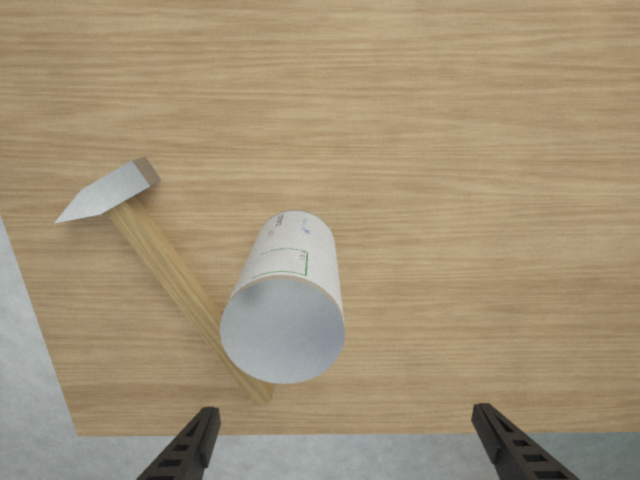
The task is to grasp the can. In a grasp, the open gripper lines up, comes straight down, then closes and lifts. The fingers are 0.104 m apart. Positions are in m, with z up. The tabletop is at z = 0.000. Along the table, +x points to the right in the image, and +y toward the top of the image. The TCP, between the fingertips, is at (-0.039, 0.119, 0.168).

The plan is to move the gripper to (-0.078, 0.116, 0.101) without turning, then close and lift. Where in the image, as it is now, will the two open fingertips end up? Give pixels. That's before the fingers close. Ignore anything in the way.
(184, 325) and (360, 323)

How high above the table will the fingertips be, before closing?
0.101 m

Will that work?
Yes

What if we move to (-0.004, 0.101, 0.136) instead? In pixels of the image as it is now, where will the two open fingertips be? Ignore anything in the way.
(308, 389) and (509, 387)

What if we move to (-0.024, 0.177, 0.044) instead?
(281, 199) and (434, 197)

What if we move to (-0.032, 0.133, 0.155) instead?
(242, 365) and (481, 362)

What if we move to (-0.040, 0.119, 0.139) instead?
(233, 366) and (445, 363)

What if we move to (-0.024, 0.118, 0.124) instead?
(270, 346) and (466, 344)

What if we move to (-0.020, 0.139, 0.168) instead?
(264, 374) and (528, 371)
